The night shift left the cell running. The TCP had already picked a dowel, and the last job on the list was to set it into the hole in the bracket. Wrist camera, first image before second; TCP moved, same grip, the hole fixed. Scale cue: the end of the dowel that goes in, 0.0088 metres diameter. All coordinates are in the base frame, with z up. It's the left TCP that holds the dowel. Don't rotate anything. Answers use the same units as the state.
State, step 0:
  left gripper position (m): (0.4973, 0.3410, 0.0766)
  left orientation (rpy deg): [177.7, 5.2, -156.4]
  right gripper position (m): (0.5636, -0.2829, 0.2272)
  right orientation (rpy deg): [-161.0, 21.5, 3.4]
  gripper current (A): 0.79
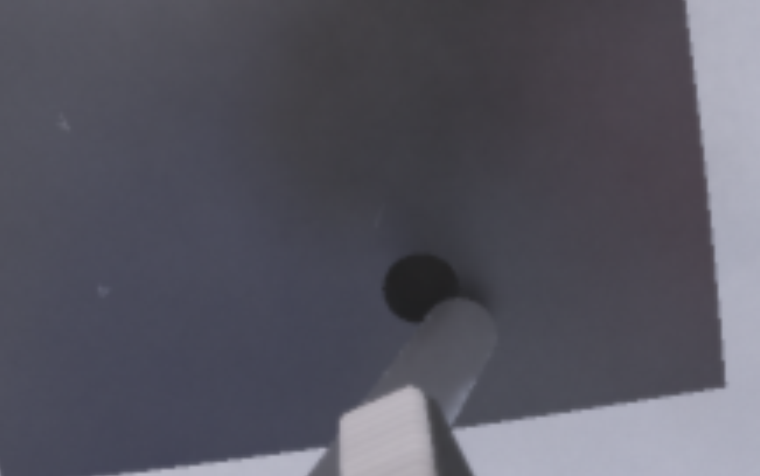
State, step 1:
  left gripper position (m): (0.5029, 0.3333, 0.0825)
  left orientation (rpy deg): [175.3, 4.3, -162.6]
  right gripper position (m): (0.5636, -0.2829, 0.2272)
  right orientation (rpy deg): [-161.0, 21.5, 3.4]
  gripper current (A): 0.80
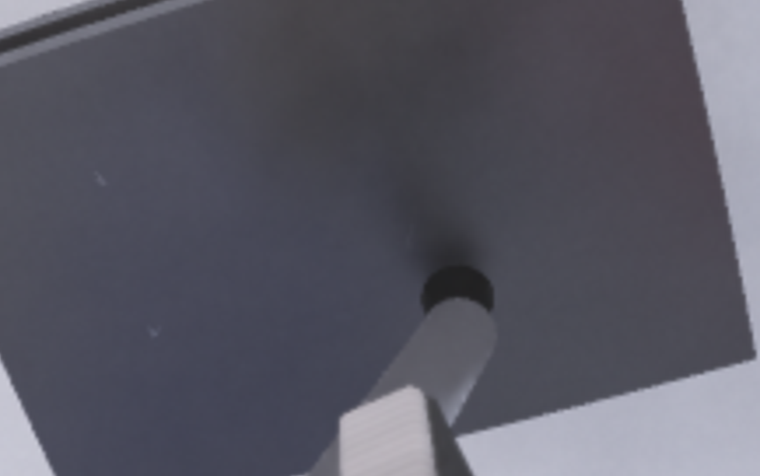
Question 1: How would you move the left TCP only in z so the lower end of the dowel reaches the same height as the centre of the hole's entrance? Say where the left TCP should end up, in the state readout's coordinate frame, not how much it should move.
(0.5029, 0.3333, 0.0733)
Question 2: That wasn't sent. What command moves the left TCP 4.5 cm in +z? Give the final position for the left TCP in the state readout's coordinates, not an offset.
(0.5029, 0.3333, 0.1275)
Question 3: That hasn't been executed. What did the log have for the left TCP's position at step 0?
(0.4973, 0.3410, 0.0766)
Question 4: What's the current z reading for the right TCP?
0.2272
